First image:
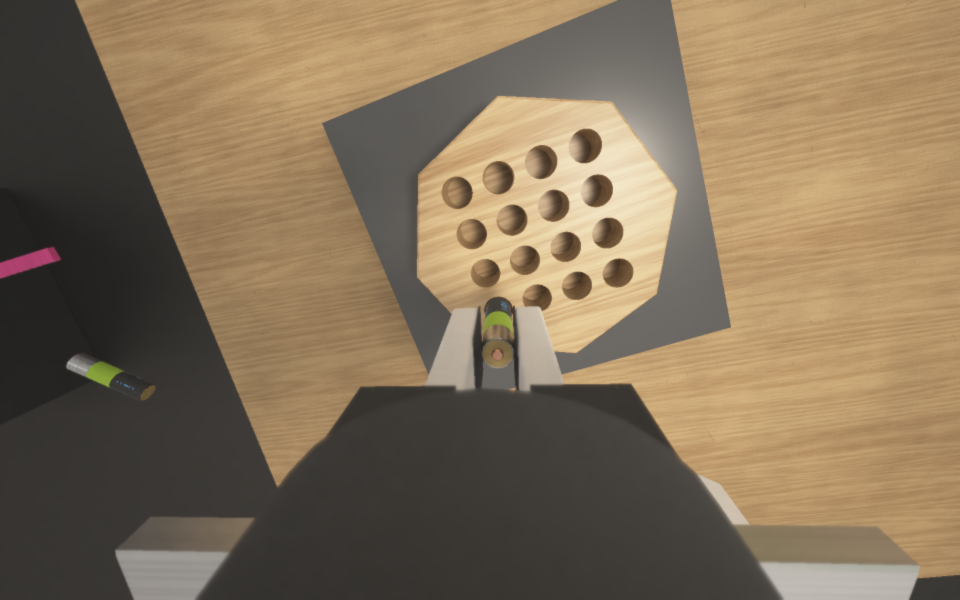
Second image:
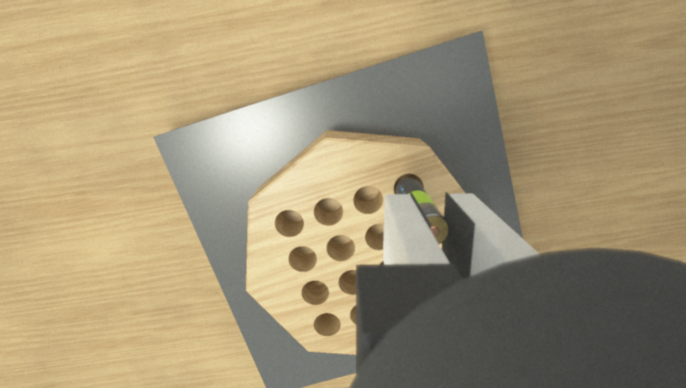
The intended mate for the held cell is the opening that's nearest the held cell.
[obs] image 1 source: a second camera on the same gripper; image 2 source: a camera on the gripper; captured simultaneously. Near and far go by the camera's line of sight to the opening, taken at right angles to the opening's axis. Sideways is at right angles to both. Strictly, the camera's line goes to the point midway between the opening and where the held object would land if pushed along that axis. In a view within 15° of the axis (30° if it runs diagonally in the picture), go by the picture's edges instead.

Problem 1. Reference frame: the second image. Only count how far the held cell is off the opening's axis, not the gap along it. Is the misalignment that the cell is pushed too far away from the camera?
Yes
